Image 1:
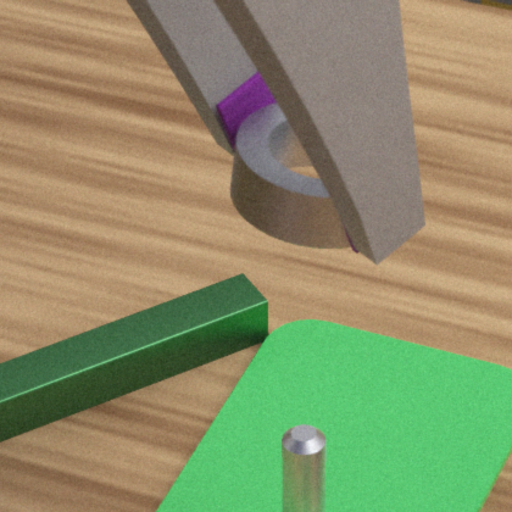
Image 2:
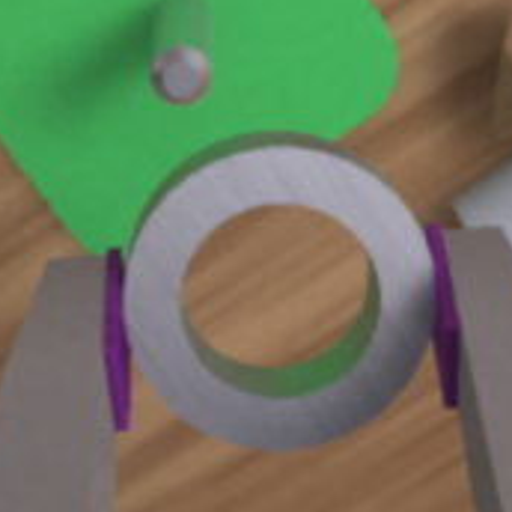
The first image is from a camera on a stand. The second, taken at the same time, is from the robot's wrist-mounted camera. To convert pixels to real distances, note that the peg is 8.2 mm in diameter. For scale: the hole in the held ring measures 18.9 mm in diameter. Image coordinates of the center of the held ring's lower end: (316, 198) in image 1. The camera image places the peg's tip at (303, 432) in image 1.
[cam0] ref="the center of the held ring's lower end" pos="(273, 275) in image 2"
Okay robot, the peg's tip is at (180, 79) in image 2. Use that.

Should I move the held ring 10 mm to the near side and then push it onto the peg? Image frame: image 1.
No. That move goes the wrong way. Tilt the held ring's back end 7° left and 3° to the near side, pivoting on its leading end. Shift the held ring 10 mm to the far side. Then slide it straight on.
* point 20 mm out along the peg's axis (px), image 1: (303, 351)
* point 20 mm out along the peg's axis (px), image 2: (180, 122)
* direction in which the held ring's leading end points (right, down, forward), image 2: [-0.03, -0.23, 0.97]
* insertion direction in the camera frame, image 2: [-0.01, -0.35, 0.94]
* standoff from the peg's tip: 62 mm
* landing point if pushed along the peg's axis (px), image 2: (252, 105)
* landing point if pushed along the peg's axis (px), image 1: (316, 468)
